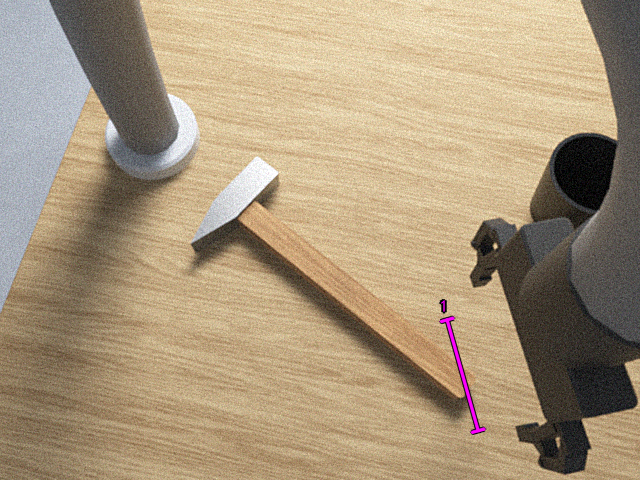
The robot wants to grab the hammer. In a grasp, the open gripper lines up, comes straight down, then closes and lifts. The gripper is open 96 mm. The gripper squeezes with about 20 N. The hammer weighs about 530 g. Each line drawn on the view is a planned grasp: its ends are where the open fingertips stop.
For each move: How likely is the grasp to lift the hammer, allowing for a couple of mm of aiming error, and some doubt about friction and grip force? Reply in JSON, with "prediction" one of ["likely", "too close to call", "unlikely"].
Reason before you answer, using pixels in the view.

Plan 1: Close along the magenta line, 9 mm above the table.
Open fingertips: [447, 319] and [478, 430]
Way in: clear.
The fingers overlap it by 11 mm from their tips.
They meet a corner or a slope.
That's too steep for friction to hold.
Answer: {"prediction": "unlikely"}
